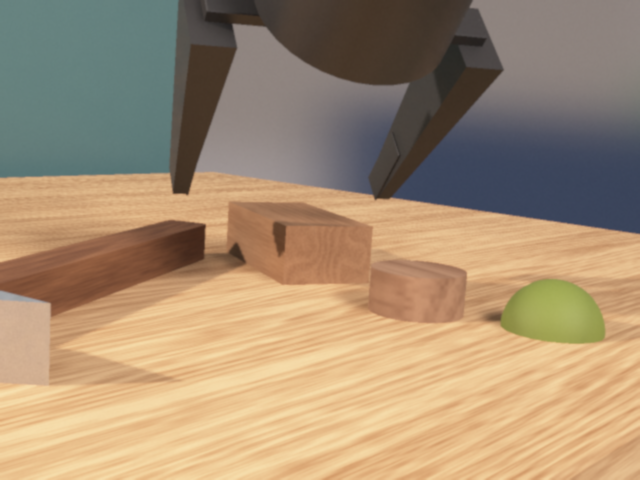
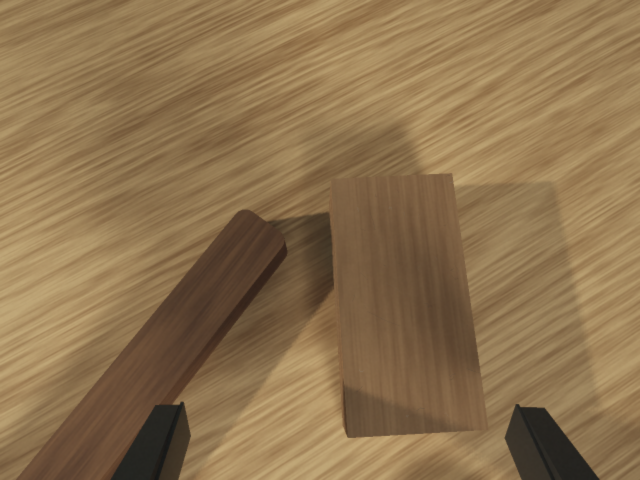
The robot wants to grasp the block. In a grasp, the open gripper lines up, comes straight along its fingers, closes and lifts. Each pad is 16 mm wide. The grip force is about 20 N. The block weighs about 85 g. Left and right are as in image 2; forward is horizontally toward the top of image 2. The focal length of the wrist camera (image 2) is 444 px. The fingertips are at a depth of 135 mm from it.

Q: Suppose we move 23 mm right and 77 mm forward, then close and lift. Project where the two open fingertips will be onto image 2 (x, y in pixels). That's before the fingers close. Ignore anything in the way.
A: (270, 182) and (549, 185)

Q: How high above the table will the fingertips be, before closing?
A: 50 mm

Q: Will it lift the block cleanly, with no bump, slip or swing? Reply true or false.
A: false
